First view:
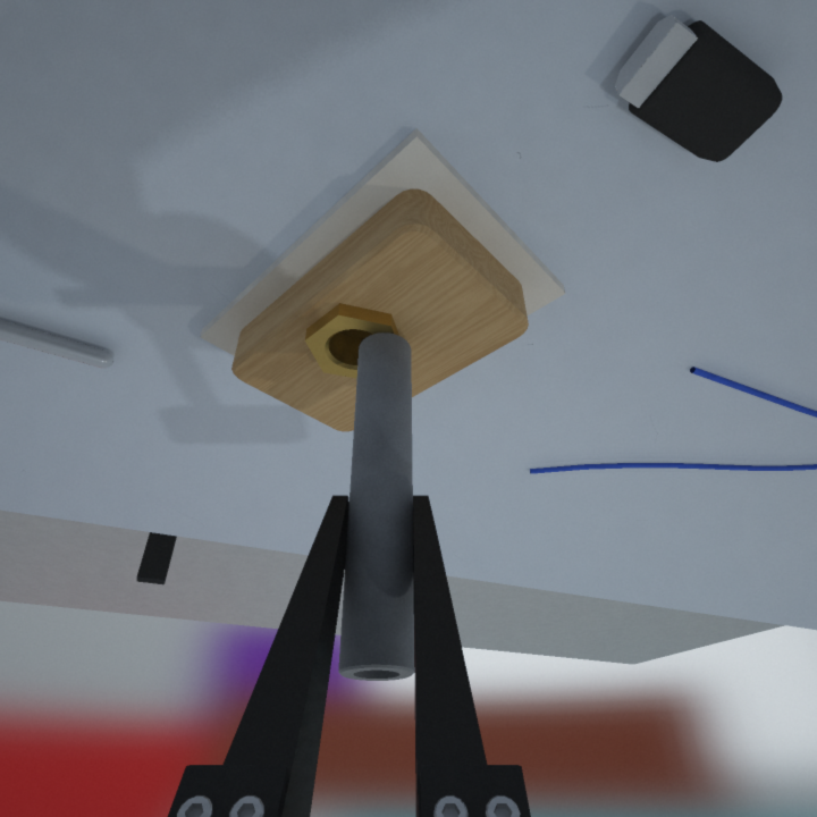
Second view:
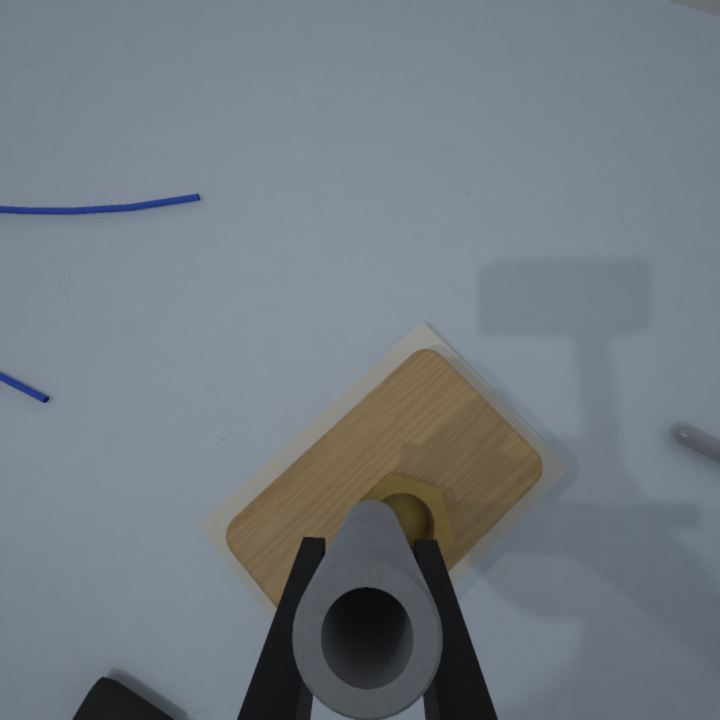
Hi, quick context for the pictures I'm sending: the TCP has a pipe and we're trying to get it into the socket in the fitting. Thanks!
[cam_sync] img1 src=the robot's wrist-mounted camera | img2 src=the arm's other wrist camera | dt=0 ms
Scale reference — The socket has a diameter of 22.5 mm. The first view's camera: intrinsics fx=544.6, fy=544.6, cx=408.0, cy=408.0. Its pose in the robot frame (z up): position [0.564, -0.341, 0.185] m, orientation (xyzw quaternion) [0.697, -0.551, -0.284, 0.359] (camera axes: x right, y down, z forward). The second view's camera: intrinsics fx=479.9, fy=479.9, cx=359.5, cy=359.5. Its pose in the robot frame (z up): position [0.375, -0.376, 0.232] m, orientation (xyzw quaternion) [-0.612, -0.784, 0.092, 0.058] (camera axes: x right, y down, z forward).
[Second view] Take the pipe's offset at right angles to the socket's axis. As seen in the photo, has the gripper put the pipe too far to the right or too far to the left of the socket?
It has put it too far to the left.

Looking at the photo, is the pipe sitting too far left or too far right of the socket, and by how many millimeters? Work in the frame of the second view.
Too far left, 12 mm

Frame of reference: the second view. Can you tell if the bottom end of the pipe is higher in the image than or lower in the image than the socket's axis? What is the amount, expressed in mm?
Lower, 1 mm
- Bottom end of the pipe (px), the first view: (385, 350)
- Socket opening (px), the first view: (355, 350)
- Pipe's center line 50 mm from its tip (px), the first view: (382, 455)
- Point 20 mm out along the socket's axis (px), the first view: (352, 388)
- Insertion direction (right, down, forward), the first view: [0.00, -0.81, 0.58]
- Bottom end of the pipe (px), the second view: (370, 528)
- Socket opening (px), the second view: (402, 526)
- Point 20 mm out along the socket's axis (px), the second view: (406, 533)
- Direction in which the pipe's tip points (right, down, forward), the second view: [0.03, 0.21, 0.98]
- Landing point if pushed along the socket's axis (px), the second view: (370, 527)
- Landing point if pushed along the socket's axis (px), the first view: (385, 349)
